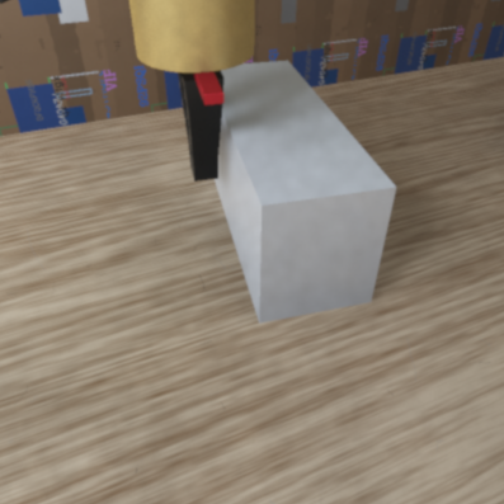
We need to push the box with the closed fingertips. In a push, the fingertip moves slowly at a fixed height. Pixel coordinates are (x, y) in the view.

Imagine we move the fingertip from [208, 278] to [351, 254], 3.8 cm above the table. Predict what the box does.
It slides, and turns counterclockwise by about 30° (seen from above).
